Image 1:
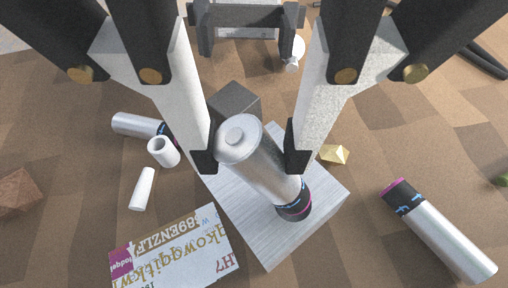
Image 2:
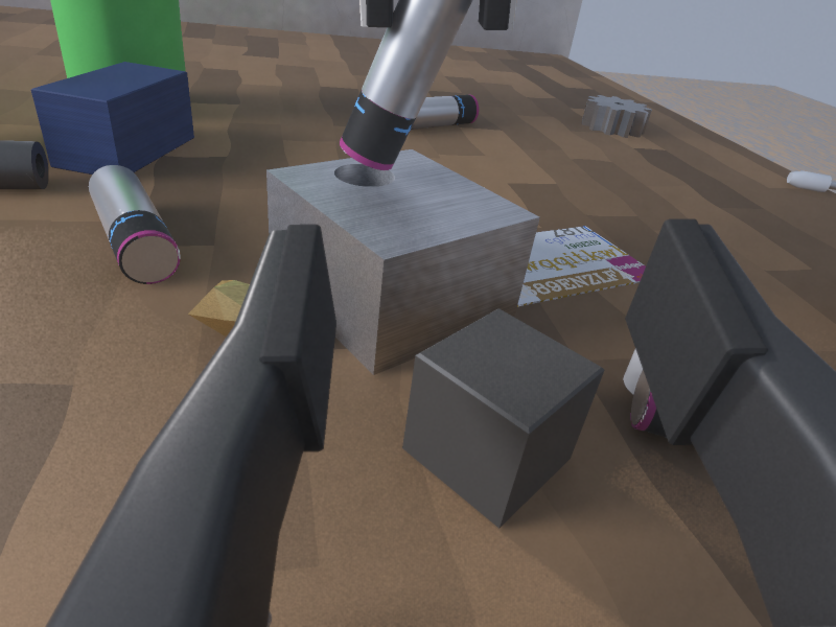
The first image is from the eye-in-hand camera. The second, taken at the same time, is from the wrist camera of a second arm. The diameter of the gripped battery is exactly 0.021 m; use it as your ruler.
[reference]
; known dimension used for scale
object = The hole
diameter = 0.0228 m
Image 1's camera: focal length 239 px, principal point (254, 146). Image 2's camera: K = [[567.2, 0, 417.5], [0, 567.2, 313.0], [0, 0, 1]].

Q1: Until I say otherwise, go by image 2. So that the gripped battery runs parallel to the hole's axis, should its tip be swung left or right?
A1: Right

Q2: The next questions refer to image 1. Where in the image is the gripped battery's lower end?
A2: (293, 197)

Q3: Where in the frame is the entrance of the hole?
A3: (292, 203)

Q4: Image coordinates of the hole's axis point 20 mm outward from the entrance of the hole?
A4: (294, 191)

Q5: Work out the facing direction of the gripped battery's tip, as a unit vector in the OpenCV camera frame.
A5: [0.42, 0.47, 0.77]

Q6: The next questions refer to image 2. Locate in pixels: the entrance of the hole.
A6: (364, 174)

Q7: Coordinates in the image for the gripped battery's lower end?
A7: (365, 155)

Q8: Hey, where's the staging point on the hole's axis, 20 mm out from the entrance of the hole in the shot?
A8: (368, 120)

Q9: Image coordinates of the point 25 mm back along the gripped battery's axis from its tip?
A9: (394, 91)

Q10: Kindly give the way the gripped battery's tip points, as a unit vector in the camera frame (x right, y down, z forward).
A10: [-0.44, 0.74, 0.51]

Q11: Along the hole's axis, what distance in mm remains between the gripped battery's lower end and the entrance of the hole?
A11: 7.8 mm

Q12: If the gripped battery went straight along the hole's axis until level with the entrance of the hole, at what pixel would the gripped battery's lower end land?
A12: (364, 175)

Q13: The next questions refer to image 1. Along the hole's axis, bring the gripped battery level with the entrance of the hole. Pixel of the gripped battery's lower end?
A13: (292, 201)
